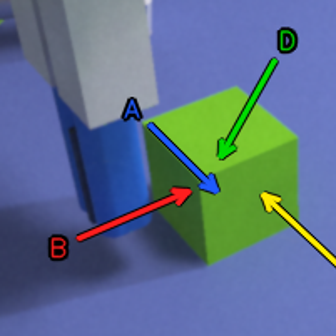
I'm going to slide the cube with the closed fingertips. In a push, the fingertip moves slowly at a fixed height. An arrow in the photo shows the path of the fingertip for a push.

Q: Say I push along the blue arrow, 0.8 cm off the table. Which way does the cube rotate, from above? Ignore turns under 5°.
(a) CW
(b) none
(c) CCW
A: b
